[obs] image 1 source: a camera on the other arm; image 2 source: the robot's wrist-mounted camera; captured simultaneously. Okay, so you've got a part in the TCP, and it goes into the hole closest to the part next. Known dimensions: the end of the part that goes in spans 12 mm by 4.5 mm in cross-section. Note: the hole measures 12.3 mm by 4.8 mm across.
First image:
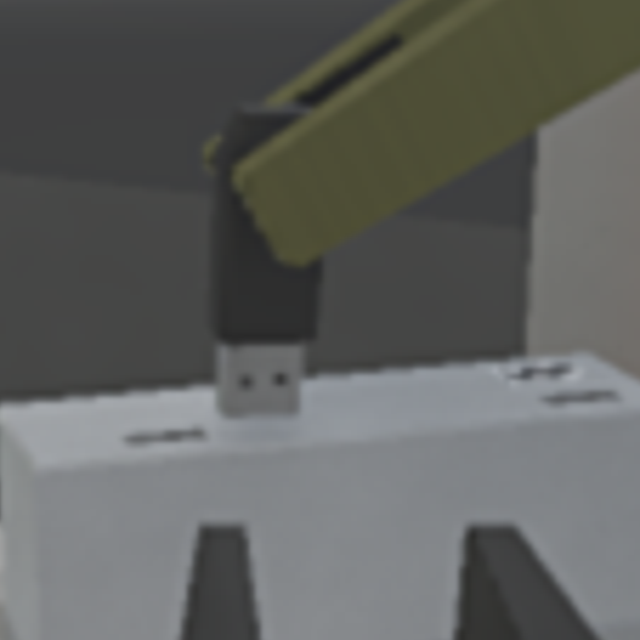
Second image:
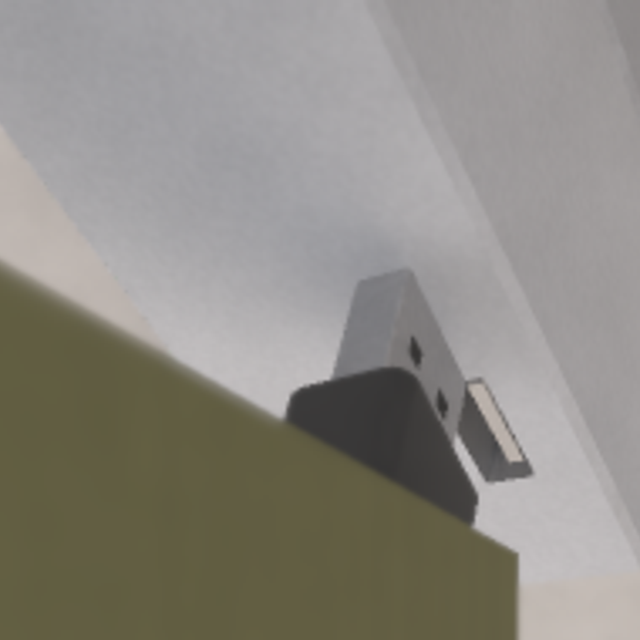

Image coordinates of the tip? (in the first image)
[257, 412]

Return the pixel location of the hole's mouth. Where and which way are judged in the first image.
[165, 436]

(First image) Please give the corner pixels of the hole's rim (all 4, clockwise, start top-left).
[121, 435], [201, 428], [209, 437], [129, 445]

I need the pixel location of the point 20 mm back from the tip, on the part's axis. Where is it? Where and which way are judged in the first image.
[264, 282]

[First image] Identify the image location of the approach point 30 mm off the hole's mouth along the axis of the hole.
[162, 236]

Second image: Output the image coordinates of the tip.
[413, 333]

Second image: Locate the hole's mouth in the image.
[484, 432]

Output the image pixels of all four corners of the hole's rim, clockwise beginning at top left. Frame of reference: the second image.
[430, 387], [483, 376], [536, 475], [486, 483]

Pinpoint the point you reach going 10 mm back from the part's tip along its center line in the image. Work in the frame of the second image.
[391, 427]

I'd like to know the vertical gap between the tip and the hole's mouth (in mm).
2.6

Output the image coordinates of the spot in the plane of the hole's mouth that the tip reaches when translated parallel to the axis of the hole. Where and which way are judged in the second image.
[421, 308]

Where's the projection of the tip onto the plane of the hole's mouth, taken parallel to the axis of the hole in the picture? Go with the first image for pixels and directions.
[257, 428]

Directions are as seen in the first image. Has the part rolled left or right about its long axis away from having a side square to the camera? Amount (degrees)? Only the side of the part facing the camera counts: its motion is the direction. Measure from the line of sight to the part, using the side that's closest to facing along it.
Hard to tell from this view: probably between 12 degrees right and 45 degrees right. A closer look or another angle would help.

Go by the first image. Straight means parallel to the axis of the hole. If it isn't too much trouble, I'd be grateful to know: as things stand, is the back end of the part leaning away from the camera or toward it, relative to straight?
Toward

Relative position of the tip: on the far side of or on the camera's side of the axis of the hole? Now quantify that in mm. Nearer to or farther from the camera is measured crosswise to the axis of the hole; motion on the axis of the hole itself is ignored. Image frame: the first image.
3.4 mm to the far side

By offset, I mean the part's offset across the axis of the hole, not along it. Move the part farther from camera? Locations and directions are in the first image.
No

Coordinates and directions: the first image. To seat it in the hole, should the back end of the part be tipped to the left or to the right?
left

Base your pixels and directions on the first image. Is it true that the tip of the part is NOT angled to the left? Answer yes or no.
no

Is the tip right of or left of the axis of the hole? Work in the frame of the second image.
Left

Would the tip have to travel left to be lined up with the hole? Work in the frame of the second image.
No
